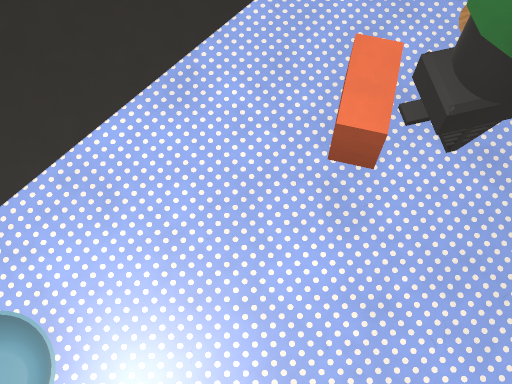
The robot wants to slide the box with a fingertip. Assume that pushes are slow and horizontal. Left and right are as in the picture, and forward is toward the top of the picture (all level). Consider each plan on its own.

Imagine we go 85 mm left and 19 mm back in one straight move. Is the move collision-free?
No

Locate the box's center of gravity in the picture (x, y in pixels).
(364, 102)

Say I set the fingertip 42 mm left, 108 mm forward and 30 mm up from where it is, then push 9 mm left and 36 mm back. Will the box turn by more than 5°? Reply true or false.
false
